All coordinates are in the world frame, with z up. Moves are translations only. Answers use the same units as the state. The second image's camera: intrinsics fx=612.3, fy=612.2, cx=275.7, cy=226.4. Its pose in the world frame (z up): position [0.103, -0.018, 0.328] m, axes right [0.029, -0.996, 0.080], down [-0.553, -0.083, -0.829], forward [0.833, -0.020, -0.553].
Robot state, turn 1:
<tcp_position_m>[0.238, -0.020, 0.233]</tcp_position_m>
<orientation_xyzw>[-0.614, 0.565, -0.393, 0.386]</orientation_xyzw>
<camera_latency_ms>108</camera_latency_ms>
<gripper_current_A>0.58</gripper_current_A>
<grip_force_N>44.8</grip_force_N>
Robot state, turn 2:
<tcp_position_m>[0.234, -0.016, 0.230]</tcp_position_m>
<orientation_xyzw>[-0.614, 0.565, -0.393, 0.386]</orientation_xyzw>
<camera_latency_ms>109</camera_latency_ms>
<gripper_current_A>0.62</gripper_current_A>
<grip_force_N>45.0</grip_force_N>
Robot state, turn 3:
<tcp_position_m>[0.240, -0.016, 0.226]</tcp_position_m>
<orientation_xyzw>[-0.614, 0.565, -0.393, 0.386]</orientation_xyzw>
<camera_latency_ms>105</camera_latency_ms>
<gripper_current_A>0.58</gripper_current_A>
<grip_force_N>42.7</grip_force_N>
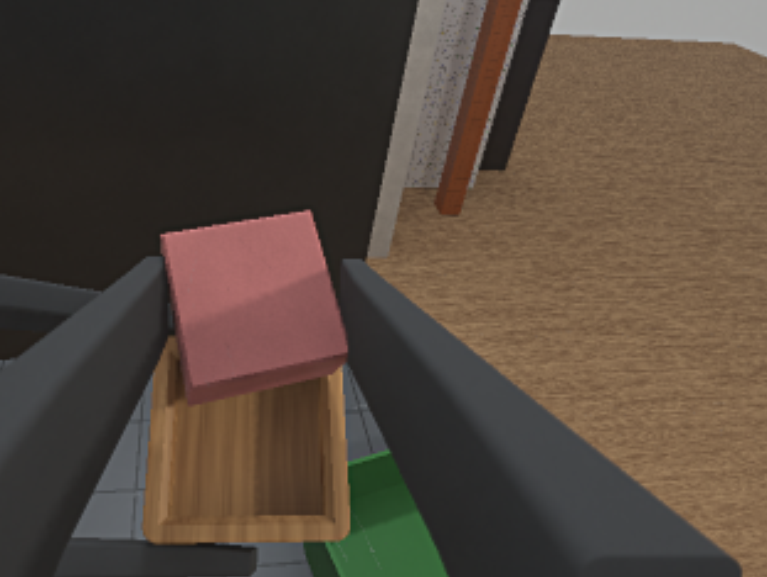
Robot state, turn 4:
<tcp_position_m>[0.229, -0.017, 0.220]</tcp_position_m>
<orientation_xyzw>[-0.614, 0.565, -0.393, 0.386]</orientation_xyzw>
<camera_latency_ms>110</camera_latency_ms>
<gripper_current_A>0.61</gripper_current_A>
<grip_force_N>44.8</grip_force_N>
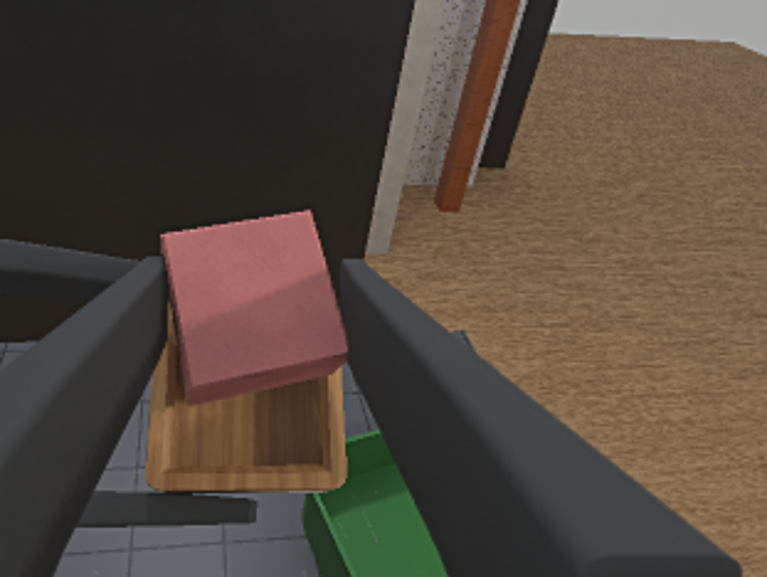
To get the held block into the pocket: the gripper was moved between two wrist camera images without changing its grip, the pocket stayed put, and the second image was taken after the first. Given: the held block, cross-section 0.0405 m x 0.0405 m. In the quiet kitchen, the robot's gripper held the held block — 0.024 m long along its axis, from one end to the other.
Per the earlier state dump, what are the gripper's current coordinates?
[0.229, -0.017, 0.220]
